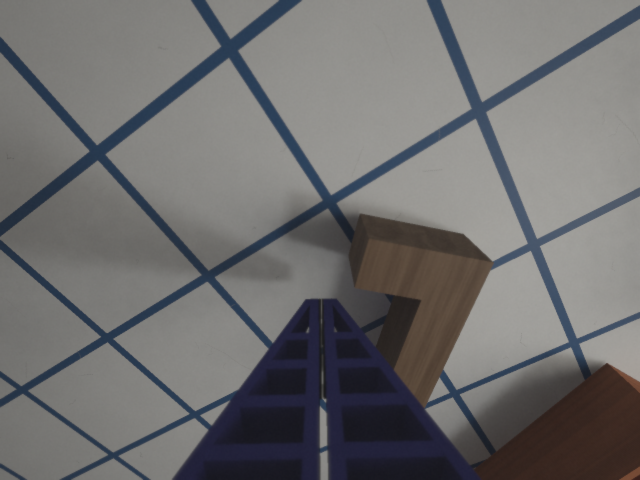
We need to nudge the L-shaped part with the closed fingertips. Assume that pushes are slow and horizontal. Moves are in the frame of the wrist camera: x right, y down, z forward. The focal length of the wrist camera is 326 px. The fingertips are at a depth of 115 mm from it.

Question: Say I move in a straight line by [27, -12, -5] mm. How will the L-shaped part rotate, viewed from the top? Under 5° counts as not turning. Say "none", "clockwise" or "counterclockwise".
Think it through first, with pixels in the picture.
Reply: The push goes from [321, 306] to [401, 273].
In the picture, it goes mostly right.
The center of mass is at [411, 313]. Projected to the push's height, it's at [414, 320].
The push's line passes above the center of mass.
Pushing right, above the center of mass, turns it clockwise.
Answer: clockwise
